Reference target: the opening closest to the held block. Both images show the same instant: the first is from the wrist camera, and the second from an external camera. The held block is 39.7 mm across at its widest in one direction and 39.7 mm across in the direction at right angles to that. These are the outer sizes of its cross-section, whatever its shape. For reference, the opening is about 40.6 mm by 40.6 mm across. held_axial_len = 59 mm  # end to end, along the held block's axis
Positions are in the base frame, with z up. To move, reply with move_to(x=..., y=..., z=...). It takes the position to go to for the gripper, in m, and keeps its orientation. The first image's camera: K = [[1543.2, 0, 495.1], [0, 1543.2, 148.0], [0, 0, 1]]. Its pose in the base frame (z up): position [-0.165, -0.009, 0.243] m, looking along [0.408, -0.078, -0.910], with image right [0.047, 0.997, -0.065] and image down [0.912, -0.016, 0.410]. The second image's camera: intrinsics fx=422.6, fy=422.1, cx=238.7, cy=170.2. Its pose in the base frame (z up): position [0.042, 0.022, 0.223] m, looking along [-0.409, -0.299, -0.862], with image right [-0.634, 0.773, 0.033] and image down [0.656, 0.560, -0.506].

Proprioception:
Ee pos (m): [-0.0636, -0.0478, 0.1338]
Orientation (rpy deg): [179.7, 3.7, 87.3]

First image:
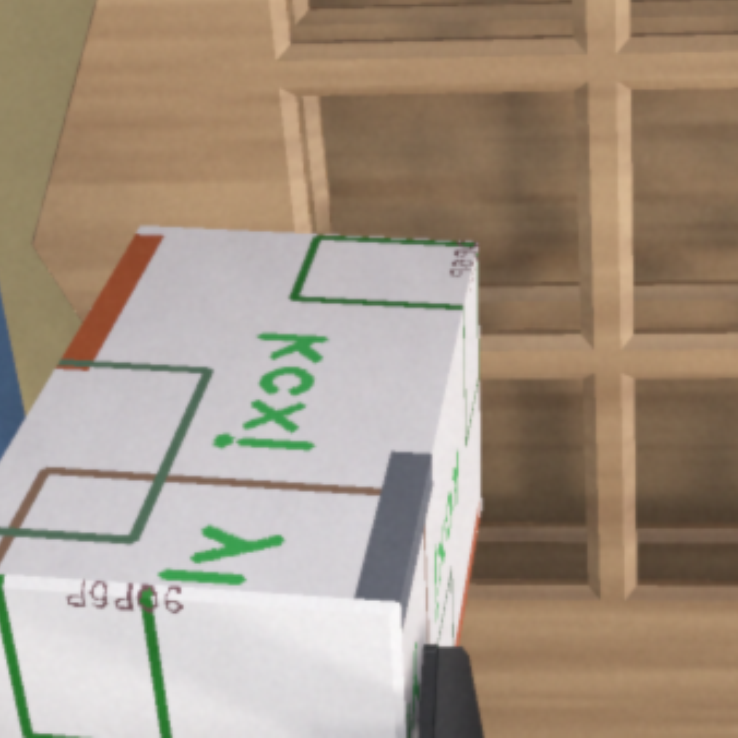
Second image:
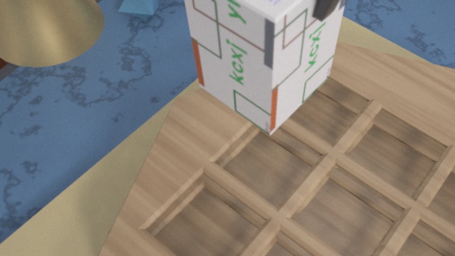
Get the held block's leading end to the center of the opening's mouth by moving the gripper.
move_to(x=-0.0604, y=-0.0373, z=0.0884)
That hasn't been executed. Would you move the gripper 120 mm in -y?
move_to(x=-0.0636, y=-0.1678, z=0.1338)
